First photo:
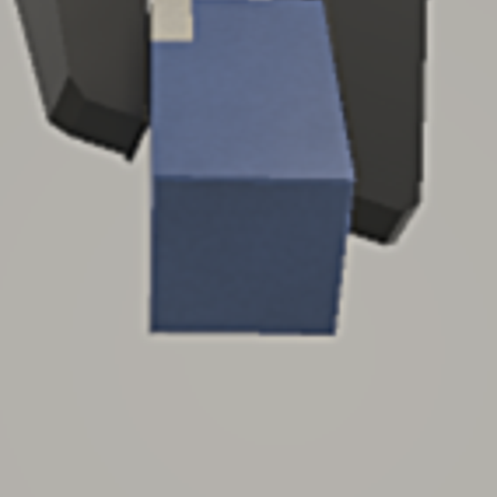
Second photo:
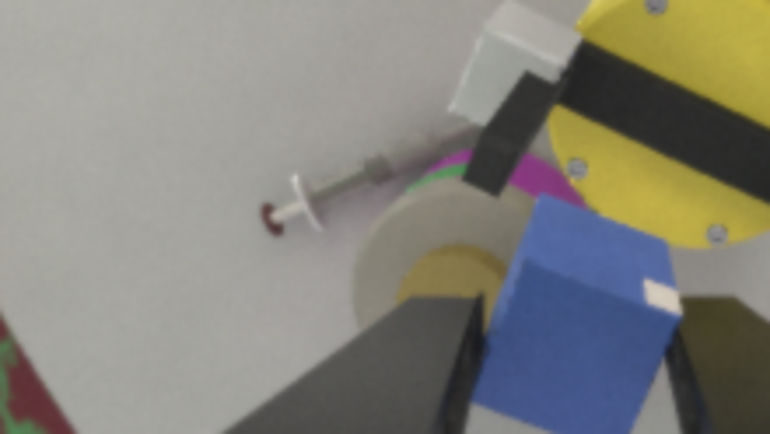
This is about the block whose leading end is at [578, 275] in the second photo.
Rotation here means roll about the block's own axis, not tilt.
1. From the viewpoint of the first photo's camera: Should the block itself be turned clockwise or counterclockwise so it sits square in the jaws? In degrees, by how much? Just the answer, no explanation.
22 degrees clockwise

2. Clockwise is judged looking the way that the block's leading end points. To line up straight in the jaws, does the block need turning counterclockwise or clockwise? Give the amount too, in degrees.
22 degrees counterclockwise

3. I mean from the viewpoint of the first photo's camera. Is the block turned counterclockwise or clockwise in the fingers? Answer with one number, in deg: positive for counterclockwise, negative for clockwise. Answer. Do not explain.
22
